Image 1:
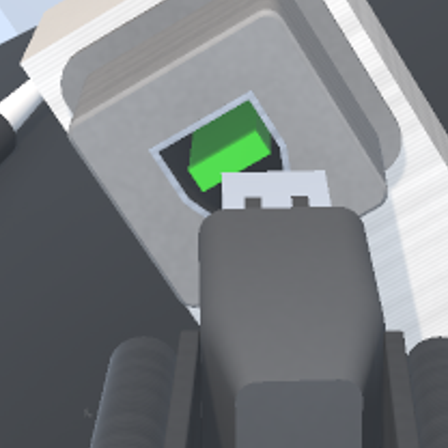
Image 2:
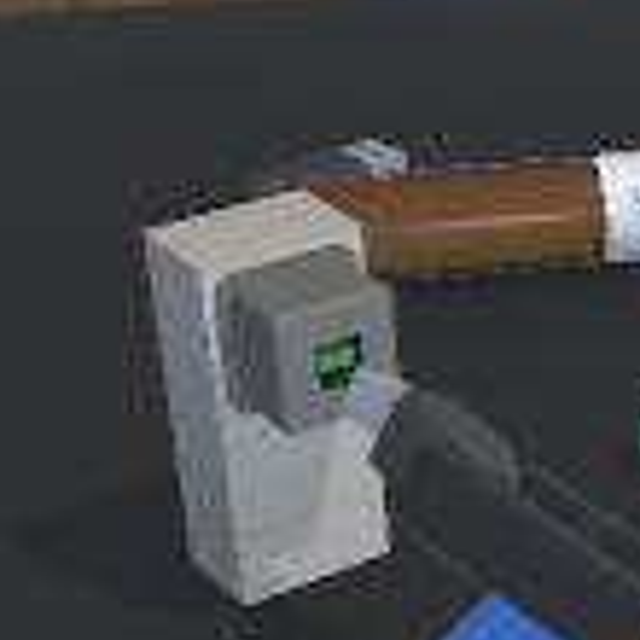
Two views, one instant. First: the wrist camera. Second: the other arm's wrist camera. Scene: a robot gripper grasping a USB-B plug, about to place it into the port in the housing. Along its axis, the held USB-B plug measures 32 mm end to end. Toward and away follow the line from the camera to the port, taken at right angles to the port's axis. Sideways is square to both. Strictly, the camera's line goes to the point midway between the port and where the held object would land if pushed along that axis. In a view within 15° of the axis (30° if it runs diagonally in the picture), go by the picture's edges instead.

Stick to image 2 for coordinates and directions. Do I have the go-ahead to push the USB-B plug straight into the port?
No. Swing the USB-B plug's tail end 4 degrees toward the top of the picture and 4 degrees to the near side, pivoting on its leading end. Turn it 31 degrees counterclockwise, as seen from its tail end. Move the USB-B plug 1.4 mm toward the top of the picture and 4.0 mm to the near side. Then push it straight in.
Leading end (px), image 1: x=273, y=212
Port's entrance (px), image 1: x=229, y=165
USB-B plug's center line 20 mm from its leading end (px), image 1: x=287, y=342
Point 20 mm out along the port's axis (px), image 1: x=222, y=264
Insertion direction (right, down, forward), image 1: [-0.01, -0.36, 0.93]
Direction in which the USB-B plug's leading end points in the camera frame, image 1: [-0.06, -0.43, 0.90]
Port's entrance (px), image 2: x=339, y=362
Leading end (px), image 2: x=367, y=393
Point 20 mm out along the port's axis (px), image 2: x=414, y=414
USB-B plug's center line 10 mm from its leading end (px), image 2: x=404, y=425
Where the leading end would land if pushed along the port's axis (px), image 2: x=352, y=383
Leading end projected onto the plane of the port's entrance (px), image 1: x=272, y=193
